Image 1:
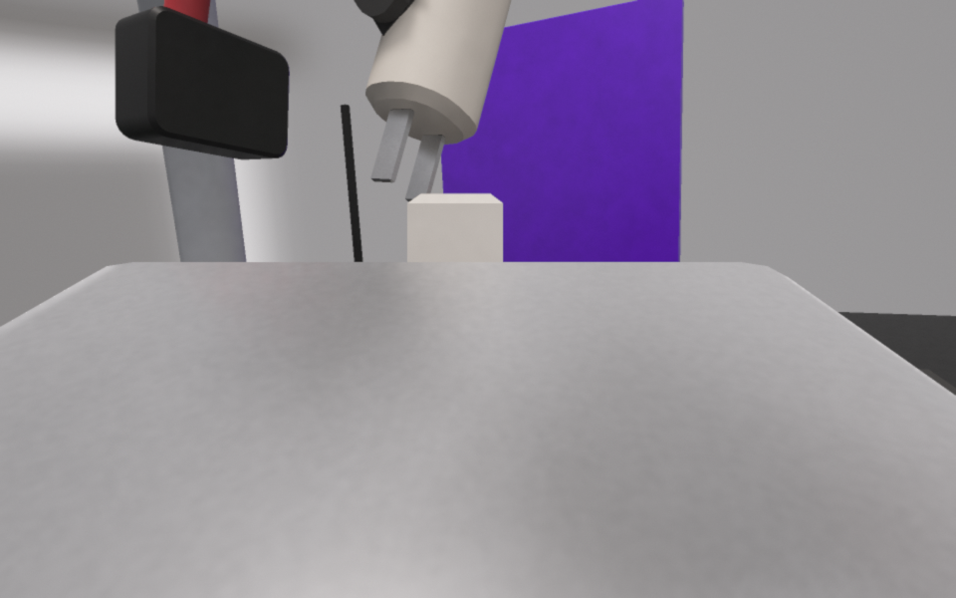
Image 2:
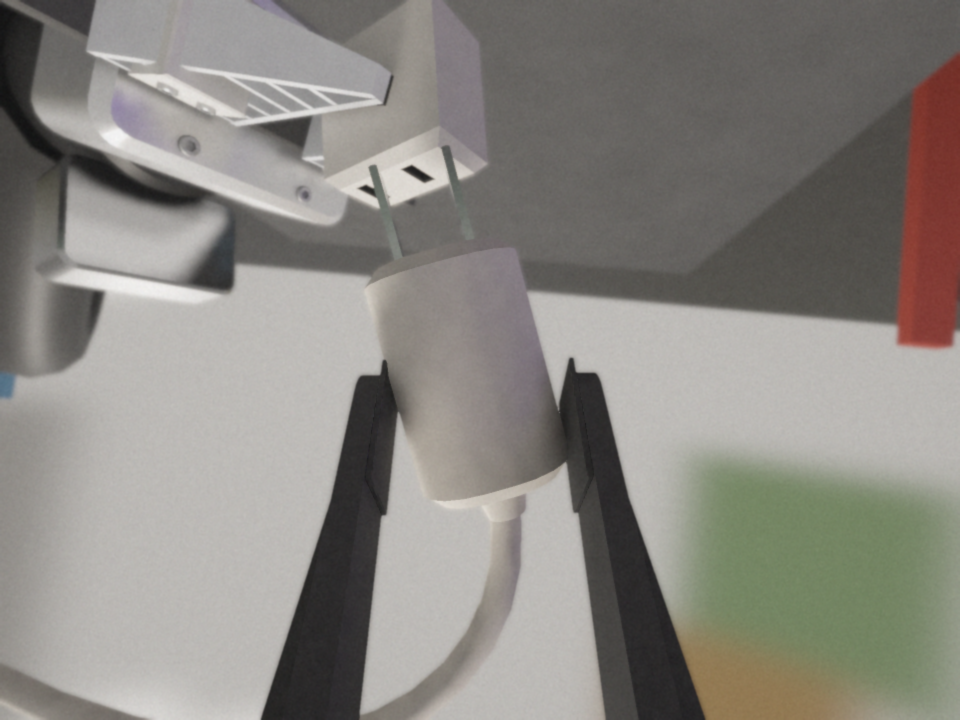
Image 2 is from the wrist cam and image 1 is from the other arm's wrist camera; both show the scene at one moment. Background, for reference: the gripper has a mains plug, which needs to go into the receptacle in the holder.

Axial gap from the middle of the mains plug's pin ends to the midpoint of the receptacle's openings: 6.0 mm
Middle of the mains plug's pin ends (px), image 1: [399, 192]
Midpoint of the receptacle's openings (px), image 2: [395, 183]
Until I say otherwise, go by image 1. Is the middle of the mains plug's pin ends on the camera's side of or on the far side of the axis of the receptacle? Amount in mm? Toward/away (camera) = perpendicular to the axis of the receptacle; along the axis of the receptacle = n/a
Far side, 16.2 mm
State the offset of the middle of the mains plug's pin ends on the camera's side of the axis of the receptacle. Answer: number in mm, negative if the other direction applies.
-16.2
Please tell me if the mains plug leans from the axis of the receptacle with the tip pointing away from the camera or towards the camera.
Towards
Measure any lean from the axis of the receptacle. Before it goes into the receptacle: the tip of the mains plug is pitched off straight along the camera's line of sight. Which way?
Toward the lens
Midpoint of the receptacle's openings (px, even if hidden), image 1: [453, 205]
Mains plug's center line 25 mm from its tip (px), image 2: [448, 299]
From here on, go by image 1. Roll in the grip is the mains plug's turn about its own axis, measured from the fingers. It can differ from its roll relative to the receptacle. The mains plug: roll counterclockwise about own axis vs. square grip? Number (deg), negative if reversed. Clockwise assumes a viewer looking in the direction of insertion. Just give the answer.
-2
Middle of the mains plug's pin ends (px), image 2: [410, 160]
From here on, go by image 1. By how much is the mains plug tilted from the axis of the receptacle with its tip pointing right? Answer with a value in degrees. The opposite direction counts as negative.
-15
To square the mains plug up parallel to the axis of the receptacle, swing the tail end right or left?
Left
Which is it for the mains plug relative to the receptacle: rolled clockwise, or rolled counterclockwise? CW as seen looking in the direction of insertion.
Clockwise
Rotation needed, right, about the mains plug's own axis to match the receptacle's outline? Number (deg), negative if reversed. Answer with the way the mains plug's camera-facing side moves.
32
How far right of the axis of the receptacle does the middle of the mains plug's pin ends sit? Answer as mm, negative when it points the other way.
-11.8
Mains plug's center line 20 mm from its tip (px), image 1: [421, 113]
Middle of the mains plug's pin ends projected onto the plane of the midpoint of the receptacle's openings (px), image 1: [399, 217]
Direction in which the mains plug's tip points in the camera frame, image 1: [-0.25, 0.96, -0.10]
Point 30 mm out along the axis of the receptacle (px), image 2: [402, 319]
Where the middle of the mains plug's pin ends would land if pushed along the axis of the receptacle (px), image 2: [408, 129]
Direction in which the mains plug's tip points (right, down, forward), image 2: [-0.26, -0.96, -0.06]
